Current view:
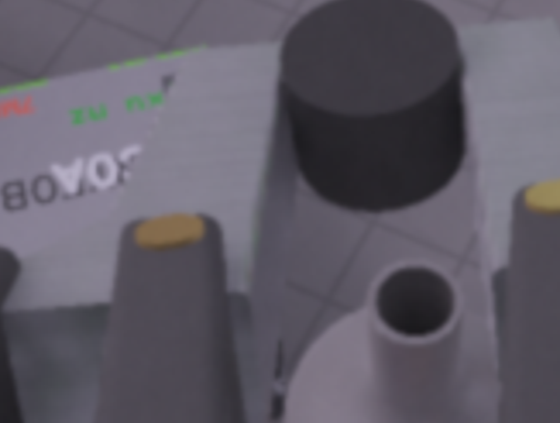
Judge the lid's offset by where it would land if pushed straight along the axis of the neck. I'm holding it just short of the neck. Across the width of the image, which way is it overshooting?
To the left.
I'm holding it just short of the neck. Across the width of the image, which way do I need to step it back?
To the right.
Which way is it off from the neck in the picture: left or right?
Left
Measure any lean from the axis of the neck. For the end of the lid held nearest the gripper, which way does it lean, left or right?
left
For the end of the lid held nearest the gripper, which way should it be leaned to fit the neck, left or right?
right
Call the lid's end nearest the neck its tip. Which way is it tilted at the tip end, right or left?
right
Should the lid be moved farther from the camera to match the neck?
Yes
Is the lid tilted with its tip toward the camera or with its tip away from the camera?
It's tilted 10° with its tip toward the camera.
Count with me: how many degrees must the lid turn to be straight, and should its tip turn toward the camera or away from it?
10 degrees, away from the camera.
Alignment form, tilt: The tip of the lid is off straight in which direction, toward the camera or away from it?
The tip is off straight by 10° toward the camera.
